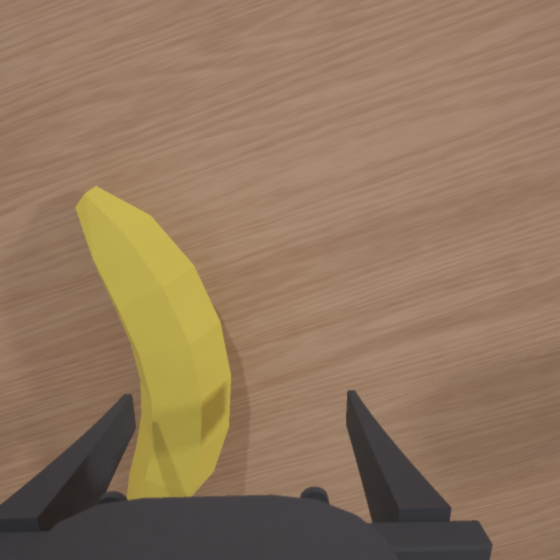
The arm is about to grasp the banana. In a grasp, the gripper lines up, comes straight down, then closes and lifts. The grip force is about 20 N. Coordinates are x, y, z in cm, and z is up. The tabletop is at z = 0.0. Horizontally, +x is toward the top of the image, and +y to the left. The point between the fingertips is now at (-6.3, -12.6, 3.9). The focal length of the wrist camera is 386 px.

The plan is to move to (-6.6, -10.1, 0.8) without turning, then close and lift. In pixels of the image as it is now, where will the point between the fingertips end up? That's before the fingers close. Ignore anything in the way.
(185, 369)

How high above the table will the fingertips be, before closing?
0.8 cm

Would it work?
Yes
